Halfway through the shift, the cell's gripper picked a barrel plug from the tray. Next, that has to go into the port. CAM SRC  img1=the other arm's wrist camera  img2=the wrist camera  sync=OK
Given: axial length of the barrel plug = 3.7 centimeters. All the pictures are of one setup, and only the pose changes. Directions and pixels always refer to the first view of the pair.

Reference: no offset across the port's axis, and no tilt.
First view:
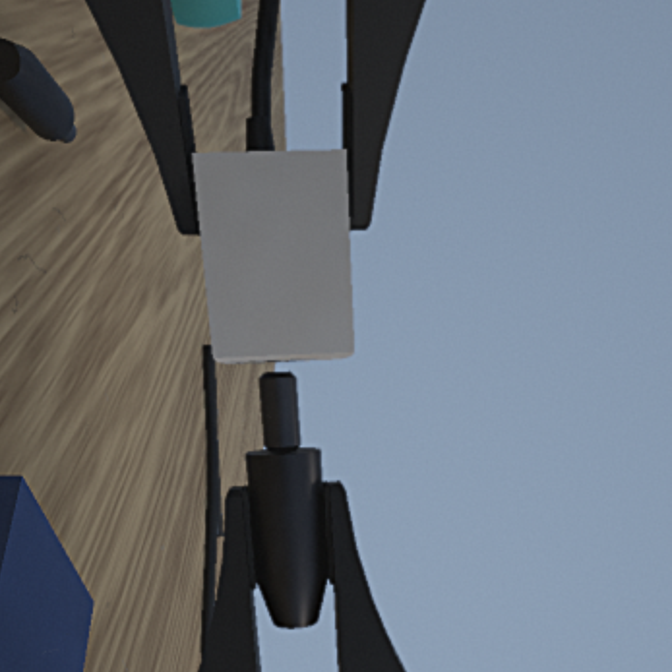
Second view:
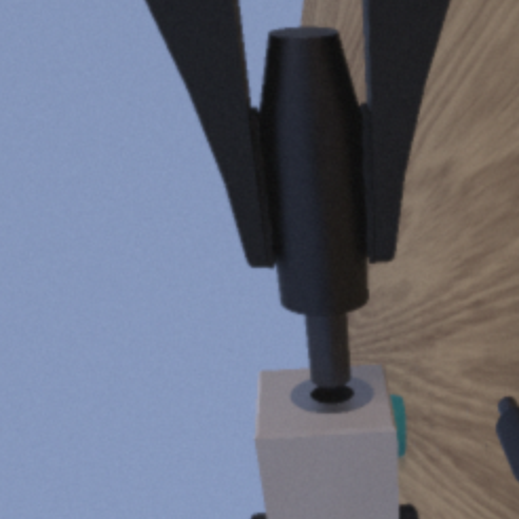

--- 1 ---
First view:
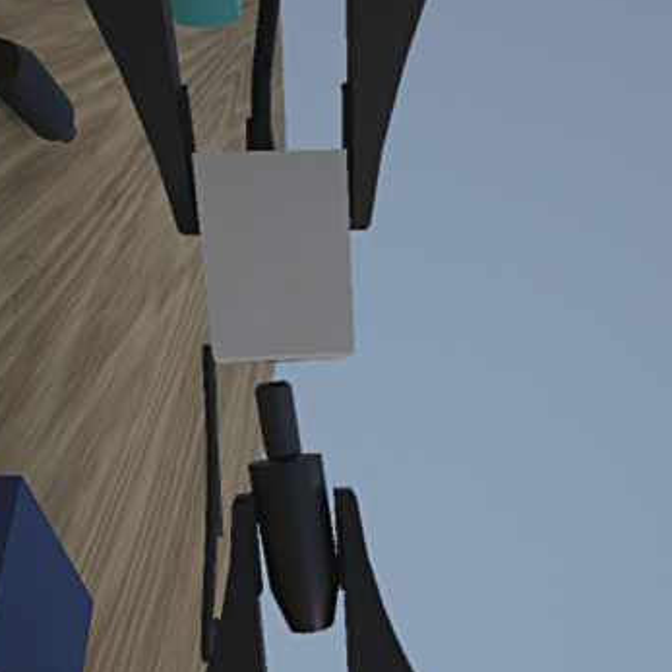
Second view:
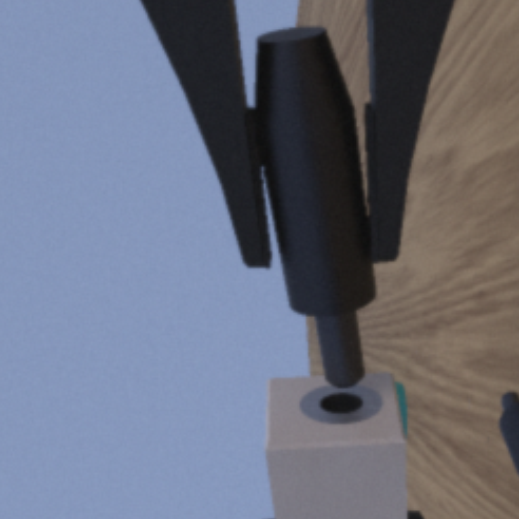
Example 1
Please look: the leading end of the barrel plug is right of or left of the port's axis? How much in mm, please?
Left, 0.8 mm
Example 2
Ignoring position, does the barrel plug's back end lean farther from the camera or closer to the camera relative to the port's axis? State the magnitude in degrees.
0 deg
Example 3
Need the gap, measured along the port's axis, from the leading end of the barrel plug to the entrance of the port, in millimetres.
2.7 mm

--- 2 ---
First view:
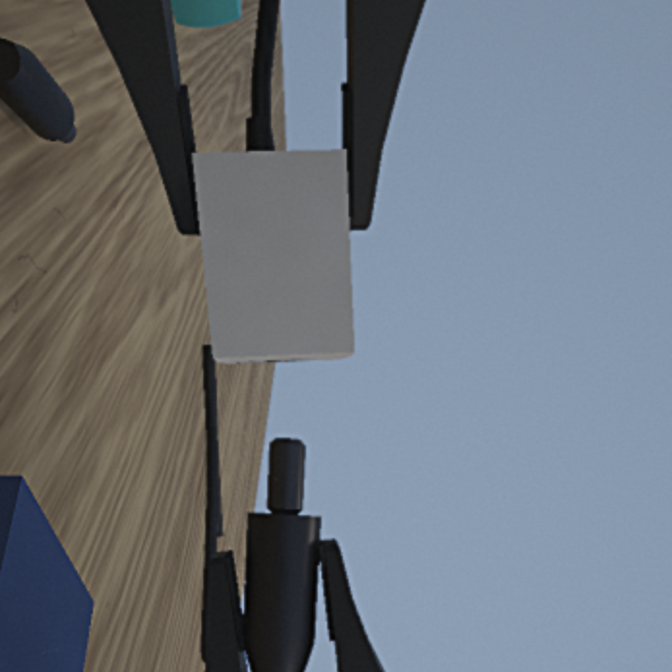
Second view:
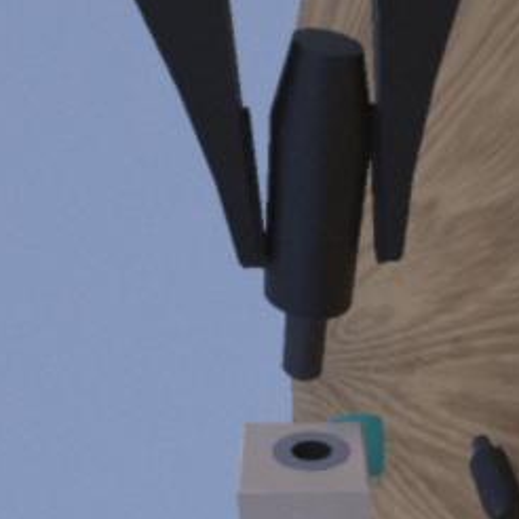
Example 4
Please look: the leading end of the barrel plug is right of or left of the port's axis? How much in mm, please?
Right, 0.8 mm
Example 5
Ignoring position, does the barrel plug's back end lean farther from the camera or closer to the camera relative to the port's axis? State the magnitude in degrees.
Closer, 9 deg
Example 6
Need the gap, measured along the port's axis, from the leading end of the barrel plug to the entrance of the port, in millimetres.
10.8 mm

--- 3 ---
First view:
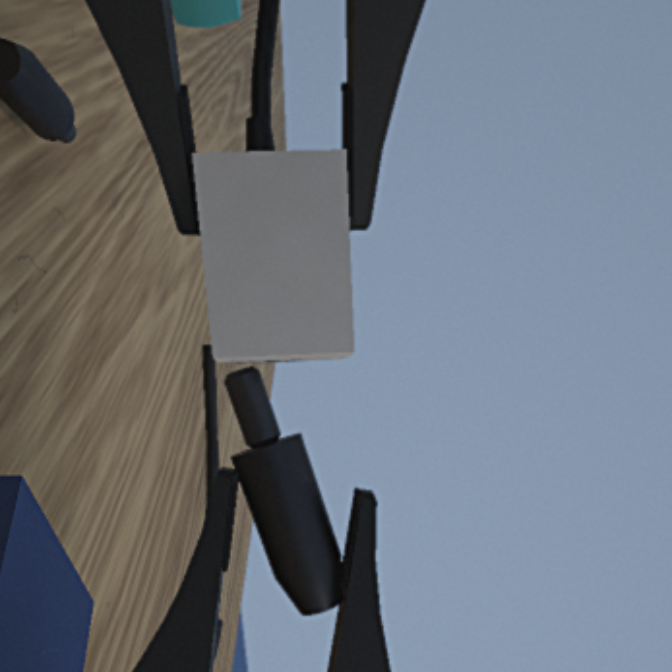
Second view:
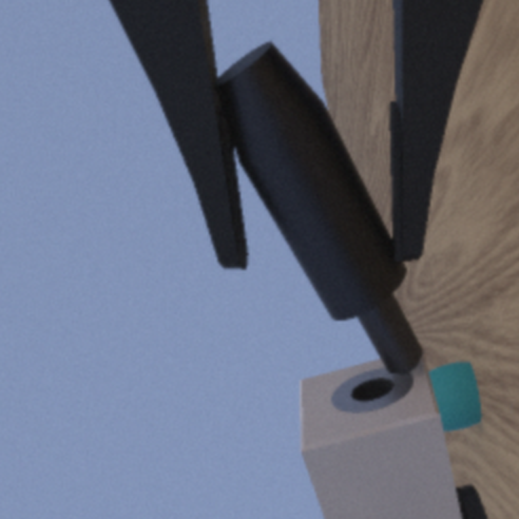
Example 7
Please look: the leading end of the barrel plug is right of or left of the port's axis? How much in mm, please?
Left, 5.3 mm
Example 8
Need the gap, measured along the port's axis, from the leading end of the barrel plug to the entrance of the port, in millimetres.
1.0 mm

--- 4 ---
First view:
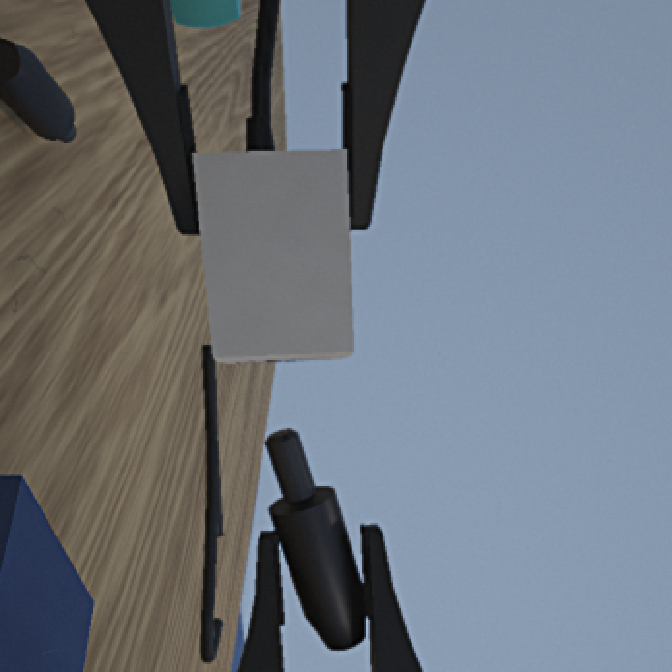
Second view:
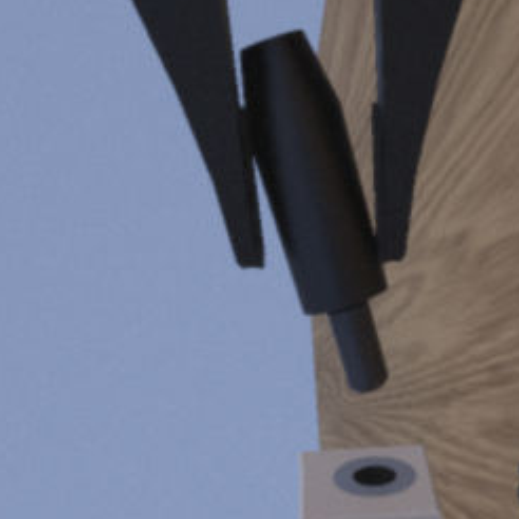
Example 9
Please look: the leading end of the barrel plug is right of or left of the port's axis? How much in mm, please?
Left, 0.2 mm
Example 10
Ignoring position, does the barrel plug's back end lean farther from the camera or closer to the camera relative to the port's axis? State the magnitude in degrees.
Farther, 9 deg
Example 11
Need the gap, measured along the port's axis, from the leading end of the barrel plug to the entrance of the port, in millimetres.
10.1 mm

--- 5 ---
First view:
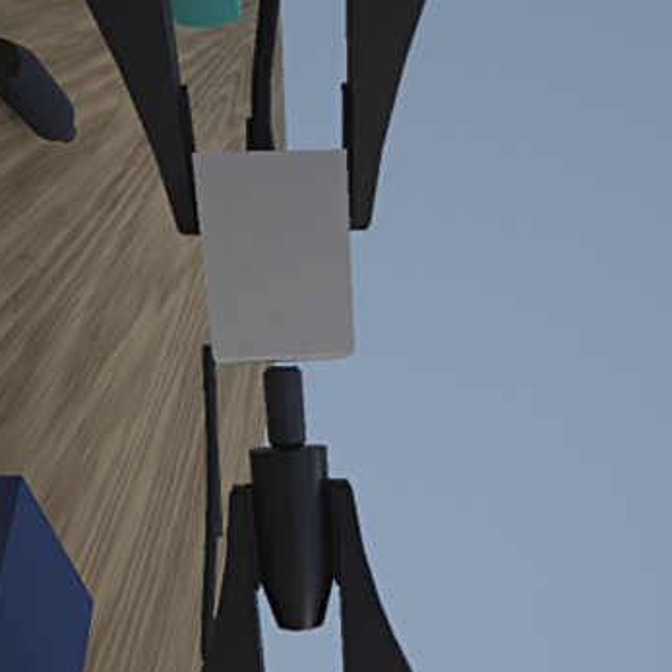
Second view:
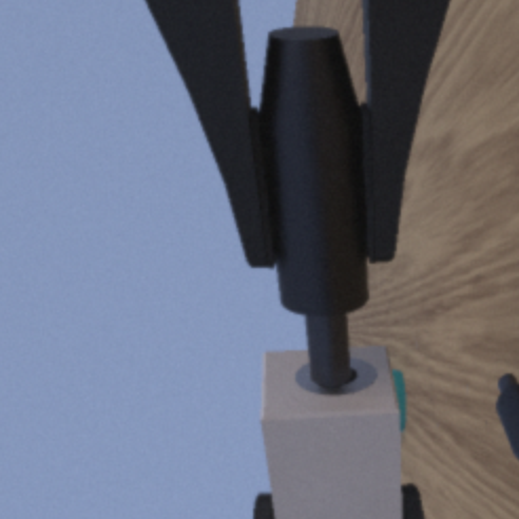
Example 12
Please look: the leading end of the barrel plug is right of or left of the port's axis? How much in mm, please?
Right, 0.7 mm
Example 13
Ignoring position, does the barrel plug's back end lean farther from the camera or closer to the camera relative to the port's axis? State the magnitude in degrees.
0 deg
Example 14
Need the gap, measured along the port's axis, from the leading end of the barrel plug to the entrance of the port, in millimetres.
0.7 mm
